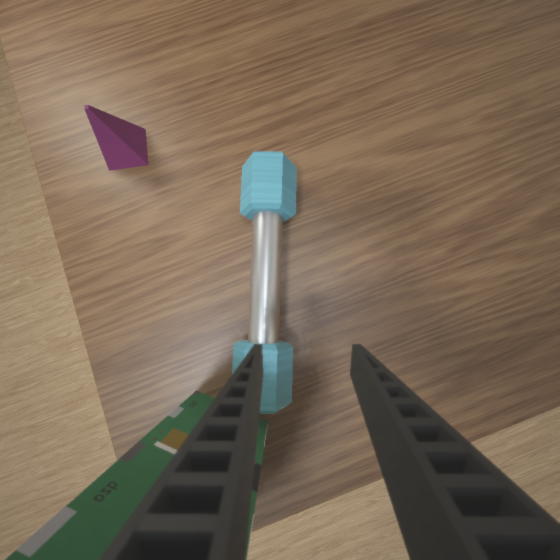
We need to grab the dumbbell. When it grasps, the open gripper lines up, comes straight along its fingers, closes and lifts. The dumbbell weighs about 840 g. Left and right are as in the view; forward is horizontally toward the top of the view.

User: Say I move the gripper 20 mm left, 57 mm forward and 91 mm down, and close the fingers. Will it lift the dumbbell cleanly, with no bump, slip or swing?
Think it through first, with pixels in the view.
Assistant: Open fingertips: (248, 269) and (296, 268)
Their height above the table: 10 mm
Way in: clear.
The fingers overlap it by 27 mm from their tips.
Width at the pads: 23 mm
Once gripped, the pads press on it head-on.
Weight: about 840 g
Center of mass: (265, 277)
The pads can hold that.
Answer: Yes
